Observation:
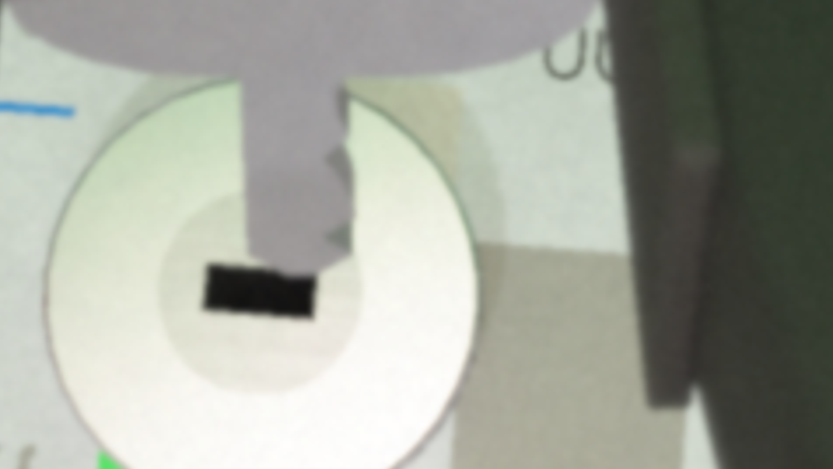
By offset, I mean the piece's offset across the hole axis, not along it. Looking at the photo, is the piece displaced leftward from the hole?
No
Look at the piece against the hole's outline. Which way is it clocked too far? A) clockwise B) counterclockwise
B
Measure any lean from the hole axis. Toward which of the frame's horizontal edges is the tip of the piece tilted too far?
Toward the bottom edge
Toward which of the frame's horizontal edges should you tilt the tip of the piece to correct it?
Toward the top edge
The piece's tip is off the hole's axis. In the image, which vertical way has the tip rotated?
Down
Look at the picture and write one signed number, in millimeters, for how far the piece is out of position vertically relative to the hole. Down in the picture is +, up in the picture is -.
-1.1 mm
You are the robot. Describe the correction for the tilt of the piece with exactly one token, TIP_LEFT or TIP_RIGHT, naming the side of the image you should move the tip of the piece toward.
TIP_RIGHT
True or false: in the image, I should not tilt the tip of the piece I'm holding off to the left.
True
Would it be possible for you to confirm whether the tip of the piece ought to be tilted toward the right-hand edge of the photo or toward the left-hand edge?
It ought to be tilted toward the right-hand edge.
